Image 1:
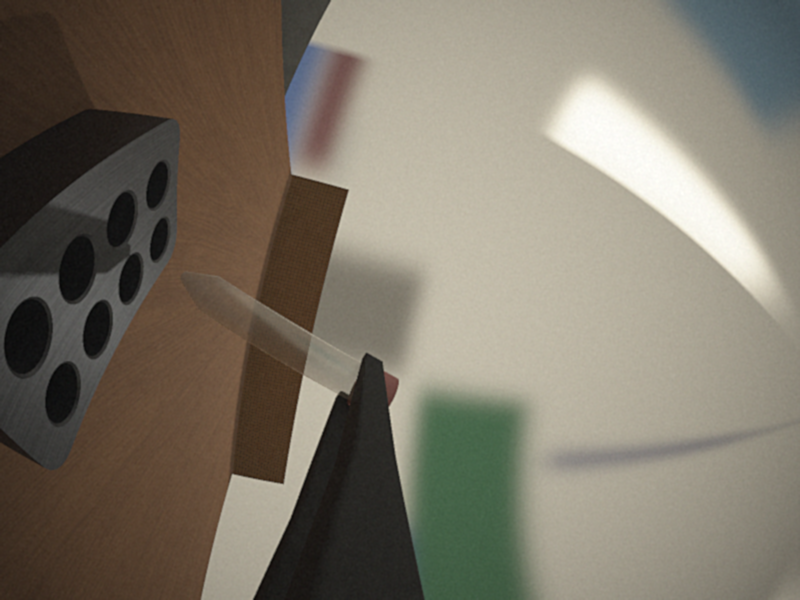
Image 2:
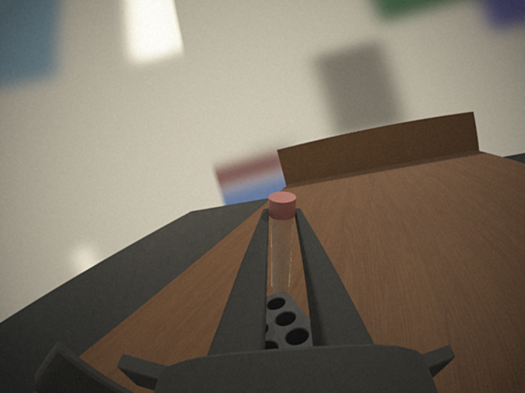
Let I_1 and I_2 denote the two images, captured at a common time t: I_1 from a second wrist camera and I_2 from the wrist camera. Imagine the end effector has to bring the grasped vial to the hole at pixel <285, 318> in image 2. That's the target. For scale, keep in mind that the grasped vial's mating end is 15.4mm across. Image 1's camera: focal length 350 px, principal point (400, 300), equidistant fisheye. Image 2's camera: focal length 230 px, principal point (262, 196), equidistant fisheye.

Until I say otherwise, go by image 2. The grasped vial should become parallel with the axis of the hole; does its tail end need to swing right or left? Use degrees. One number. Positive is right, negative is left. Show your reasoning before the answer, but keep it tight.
Tip at (279, 295)
50 mm back along its center line: (281, 251)
If it were straight, that would be at (265, 246)
The difference has a component of 13.4 px right
At about 1.28 px/mm, that's 13.4 / 1.28 = 10.5 mm
Its tail end leans asin(10.5 / 50) = 12° that way, so its tip points left
Final answer: -12
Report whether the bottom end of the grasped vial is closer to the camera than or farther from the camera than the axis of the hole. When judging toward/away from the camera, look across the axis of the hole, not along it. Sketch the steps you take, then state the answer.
Image 2: tip at (279, 295), hole at (285, 318)
Image 1: tip at (183, 275), hole at (131, 278)
Let g be the gap along the axis, d the offset away from image 2's camera, and s the offset to the right in image 2
s ≈ 1.6 mm
In image 2 it looks 21.5 mm out along the axis: 0.74 g + 0.67 d = 21.5
In image 1 it looks -6.6 mm across the axis (down is positive): -0.6 d + 0.8 s = -6.6
Solving: g = 17.2 mm, d = 13.1 mm
Final answer: Farther
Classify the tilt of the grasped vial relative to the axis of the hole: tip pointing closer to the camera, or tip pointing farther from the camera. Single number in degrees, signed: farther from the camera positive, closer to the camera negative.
14
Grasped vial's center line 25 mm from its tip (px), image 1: (232, 308)
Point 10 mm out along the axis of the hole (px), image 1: (153, 284)
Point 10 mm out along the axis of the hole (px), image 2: (282, 310)
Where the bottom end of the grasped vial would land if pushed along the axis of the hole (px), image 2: (284, 309)
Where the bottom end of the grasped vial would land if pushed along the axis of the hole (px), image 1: (147, 266)
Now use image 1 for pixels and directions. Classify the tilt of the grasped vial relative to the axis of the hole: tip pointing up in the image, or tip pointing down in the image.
Up
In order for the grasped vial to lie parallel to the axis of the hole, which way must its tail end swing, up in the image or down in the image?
Up
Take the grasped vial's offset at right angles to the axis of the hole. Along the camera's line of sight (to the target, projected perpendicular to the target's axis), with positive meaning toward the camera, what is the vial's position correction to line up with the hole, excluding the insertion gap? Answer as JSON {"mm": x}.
{"mm": 11.5}
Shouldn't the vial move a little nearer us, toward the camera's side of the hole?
Yes
